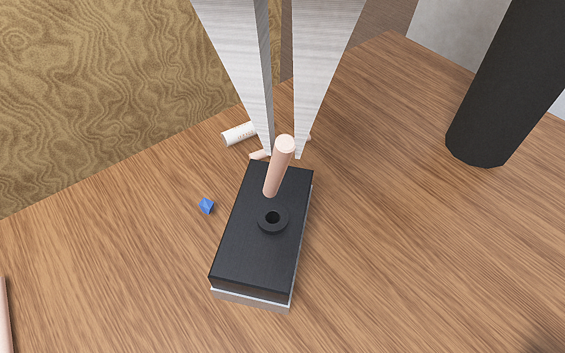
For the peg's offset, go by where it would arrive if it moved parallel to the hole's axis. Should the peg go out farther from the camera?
No

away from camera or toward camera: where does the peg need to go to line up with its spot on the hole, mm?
toward camera, 2 mm

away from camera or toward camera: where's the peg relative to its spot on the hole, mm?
away from camera, 2 mm

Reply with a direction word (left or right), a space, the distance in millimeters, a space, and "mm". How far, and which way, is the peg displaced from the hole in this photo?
left 2 mm

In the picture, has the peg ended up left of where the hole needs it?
Yes

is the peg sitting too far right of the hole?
no

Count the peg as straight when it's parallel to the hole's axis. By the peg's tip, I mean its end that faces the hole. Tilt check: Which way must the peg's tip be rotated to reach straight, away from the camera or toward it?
The tip must be rotated 16° toward the camera.

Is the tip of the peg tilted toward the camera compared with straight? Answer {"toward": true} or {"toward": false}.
{"toward": false}

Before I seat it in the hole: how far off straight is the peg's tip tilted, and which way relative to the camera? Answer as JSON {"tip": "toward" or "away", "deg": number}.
{"tip": "away", "deg": 16}

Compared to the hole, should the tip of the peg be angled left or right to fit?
Right.

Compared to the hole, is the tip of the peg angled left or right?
Left.
